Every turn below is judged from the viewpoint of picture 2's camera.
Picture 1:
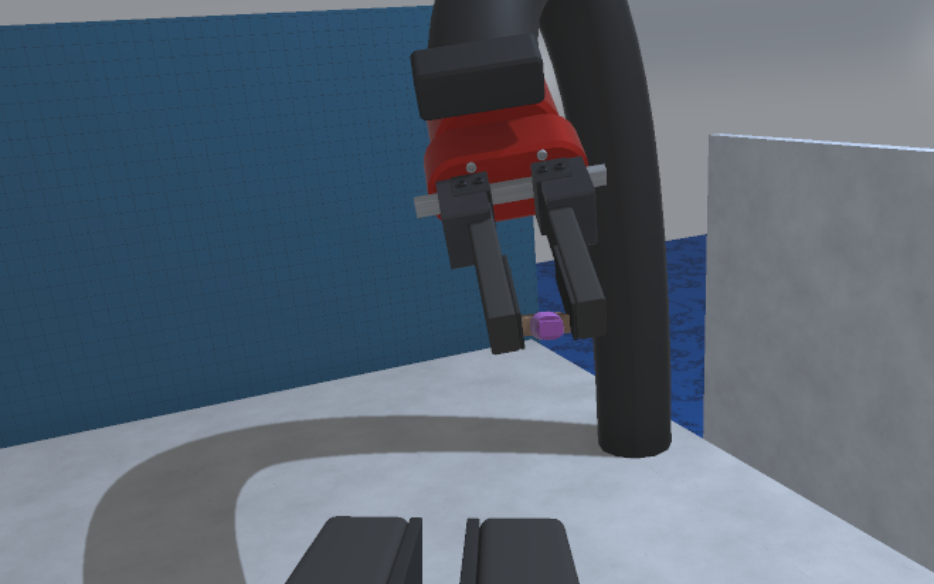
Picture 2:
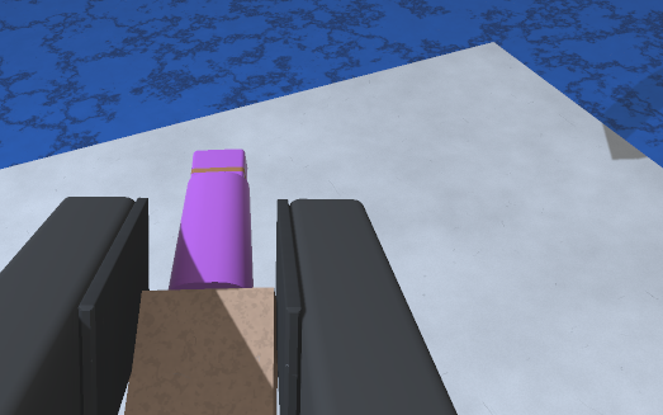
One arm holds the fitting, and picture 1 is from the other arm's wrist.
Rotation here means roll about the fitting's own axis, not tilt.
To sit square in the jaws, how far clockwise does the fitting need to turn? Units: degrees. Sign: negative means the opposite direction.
5.6
